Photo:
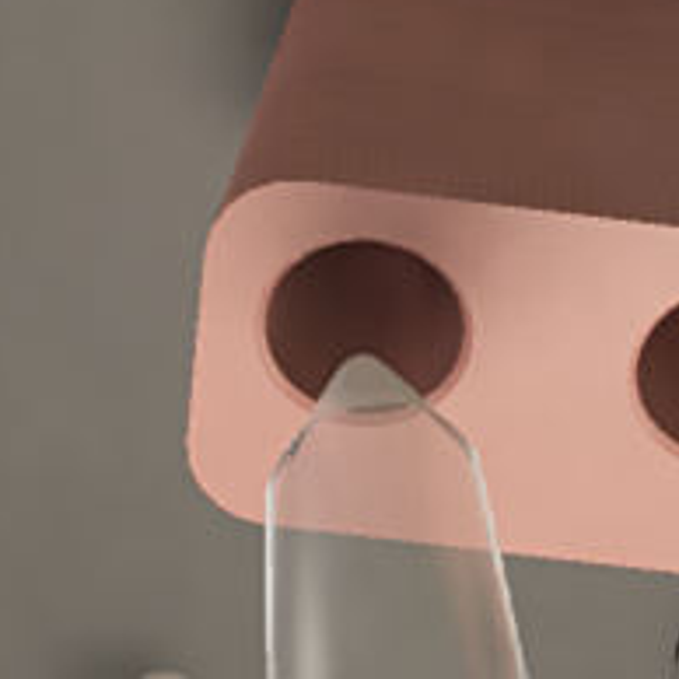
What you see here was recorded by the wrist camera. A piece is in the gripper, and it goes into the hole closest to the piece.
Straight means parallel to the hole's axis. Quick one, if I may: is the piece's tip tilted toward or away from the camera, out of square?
Away

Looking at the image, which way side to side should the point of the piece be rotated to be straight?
Right

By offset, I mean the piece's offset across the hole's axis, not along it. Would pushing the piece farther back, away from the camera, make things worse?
Yes

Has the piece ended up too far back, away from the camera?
Yes
